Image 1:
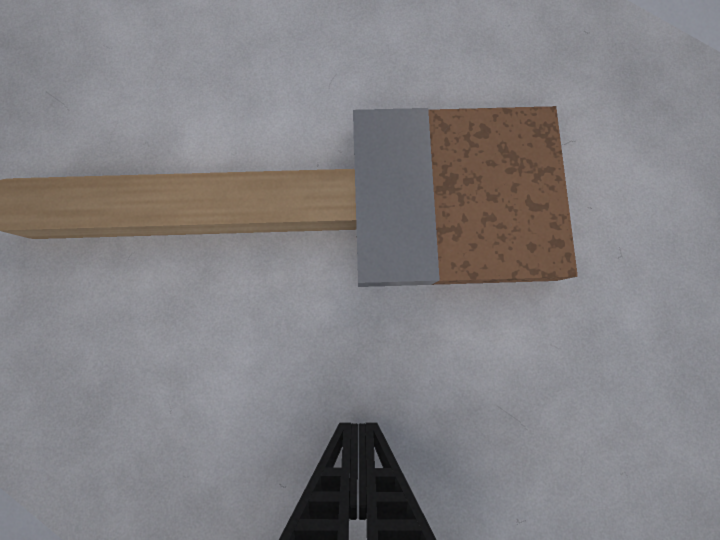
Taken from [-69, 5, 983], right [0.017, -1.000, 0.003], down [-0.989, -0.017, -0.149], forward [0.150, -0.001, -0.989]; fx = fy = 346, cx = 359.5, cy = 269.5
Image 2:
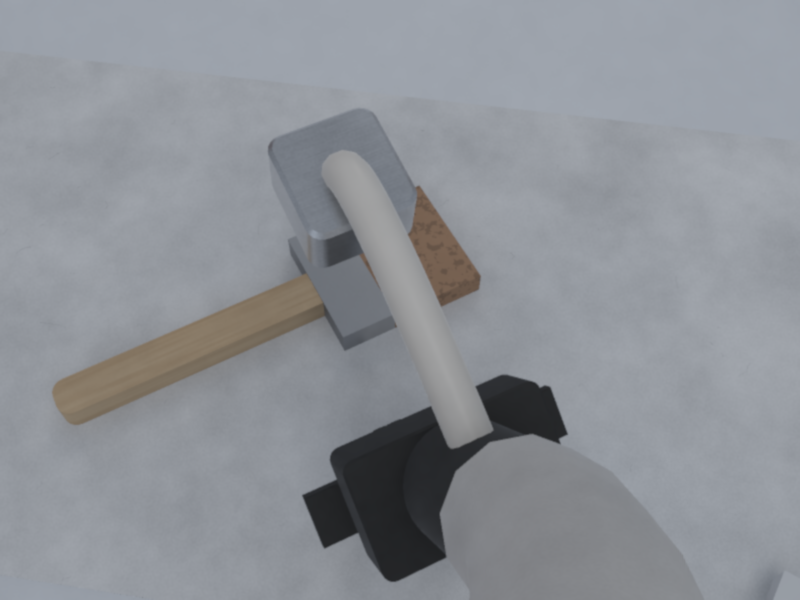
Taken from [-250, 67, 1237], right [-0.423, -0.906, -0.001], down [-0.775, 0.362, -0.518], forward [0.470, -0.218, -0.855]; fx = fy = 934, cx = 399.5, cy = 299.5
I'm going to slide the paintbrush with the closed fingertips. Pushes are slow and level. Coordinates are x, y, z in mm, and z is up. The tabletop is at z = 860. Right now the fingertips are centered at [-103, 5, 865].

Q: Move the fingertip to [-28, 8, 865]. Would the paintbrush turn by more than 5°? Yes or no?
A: No

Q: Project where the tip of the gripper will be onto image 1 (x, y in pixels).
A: [353, 204]
